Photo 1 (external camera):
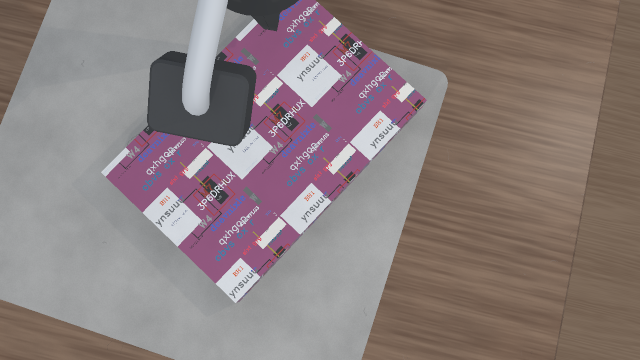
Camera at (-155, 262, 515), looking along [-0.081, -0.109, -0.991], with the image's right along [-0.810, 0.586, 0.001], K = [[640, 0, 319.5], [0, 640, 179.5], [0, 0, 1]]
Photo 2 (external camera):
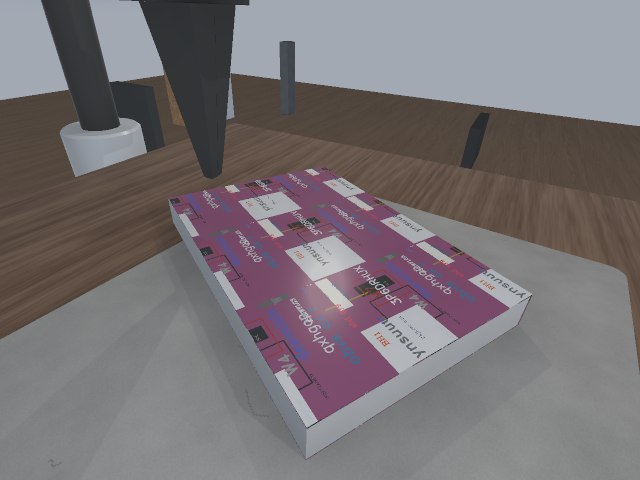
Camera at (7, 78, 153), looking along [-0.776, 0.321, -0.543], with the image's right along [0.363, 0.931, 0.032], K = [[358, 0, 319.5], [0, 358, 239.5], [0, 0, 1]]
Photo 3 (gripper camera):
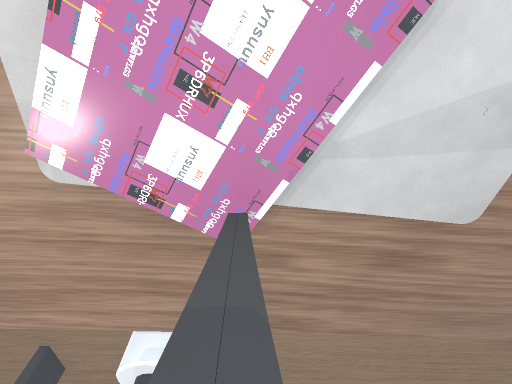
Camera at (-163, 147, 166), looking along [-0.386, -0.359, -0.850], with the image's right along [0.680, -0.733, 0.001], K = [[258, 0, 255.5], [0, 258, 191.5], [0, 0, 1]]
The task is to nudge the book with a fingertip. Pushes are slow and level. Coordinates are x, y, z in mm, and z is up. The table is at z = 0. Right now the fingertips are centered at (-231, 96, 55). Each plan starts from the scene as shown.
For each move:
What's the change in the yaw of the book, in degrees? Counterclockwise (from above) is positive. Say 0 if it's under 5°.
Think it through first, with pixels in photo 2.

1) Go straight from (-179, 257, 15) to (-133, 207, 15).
Center of mass: (318, 252)
Path: (442, 226) to (424, 274)
Looking along the push, its line passes 72 mm left of the center of mass.
Pushing on the left turns it clockwise.
Answer: -17

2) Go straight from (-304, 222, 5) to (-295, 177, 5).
Center of mass: (318, 252)
Path: (336, 180) to (297, 190)
Looking along the push, its line passes 108 mm right of the center of mass.
Pushing on the right turns it counterclockwise.
Answer: 11
